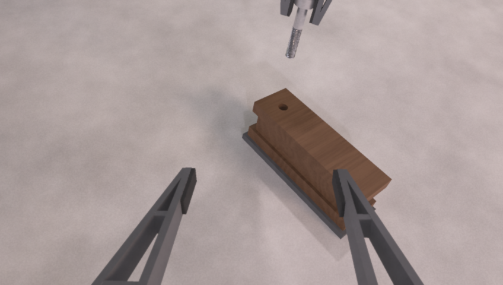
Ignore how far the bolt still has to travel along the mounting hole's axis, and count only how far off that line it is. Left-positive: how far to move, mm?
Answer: -3.9 mm
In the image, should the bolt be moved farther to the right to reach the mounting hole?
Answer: Yes
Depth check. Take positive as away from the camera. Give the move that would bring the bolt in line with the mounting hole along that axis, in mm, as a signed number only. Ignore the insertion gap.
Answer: -1.6
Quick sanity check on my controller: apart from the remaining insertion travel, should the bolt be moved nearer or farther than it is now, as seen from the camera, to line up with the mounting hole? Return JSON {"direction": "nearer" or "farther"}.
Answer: {"direction": "nearer"}
